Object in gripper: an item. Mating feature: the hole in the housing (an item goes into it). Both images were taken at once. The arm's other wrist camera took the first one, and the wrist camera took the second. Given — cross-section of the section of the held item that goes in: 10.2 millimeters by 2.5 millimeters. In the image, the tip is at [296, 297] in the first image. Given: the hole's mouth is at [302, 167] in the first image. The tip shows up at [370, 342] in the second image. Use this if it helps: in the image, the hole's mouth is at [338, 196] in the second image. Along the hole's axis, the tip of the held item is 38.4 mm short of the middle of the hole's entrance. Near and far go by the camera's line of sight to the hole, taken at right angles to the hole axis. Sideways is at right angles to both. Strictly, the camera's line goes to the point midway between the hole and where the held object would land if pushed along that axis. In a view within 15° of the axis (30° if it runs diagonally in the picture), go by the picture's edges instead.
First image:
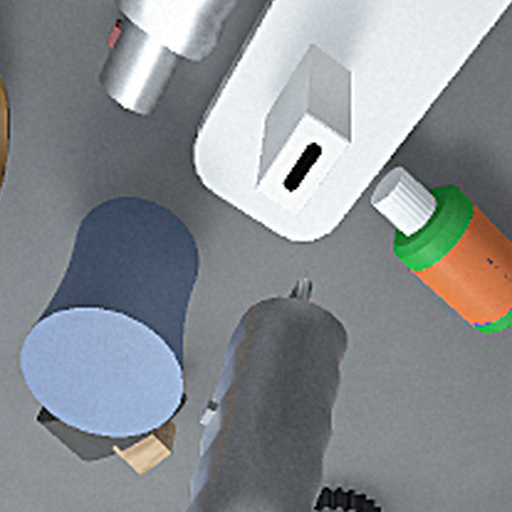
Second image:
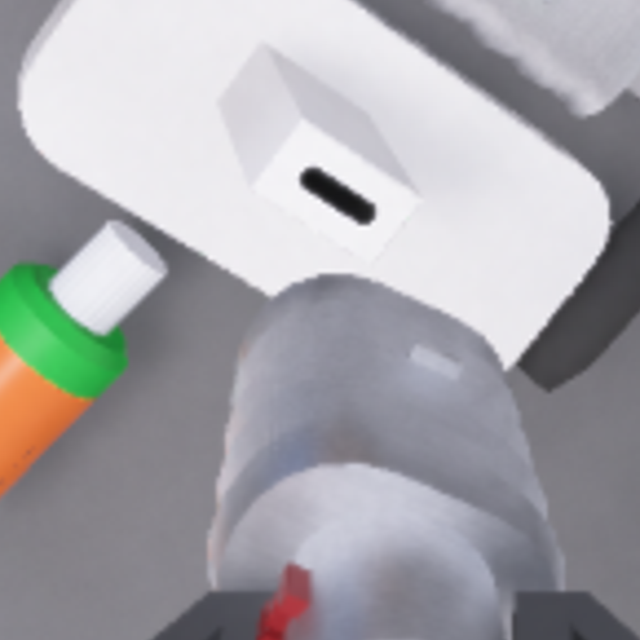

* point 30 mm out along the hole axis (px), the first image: [296, 249]
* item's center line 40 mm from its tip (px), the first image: [253, 489]
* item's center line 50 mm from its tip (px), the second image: [389, 583]
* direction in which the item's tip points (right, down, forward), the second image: [-0.08, -0.29, 0.95]
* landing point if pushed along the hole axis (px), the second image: [304, 199]
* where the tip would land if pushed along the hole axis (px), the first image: [303, 187]
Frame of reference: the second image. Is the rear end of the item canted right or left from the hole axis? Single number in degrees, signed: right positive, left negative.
-6.2
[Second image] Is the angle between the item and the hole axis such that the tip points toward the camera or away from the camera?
away
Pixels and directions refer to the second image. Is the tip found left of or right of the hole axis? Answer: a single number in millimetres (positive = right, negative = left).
-4
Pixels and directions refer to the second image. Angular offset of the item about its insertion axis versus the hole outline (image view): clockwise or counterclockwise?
counterclockwise
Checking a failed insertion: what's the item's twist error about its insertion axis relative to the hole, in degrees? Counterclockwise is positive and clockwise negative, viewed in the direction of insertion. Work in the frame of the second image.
10.6°
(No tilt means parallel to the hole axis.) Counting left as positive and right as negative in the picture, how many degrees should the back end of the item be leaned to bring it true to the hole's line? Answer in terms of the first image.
-6.4°
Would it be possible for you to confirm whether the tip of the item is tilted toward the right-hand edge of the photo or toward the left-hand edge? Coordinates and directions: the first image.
It is tilted toward the right-hand edge.
